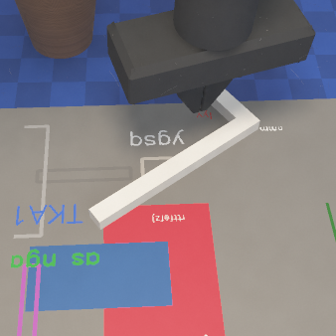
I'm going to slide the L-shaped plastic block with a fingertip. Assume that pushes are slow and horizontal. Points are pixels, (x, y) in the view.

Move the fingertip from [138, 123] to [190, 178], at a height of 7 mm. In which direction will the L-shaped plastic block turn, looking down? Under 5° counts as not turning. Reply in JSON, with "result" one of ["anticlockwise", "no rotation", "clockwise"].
{"result": "anticlockwise"}
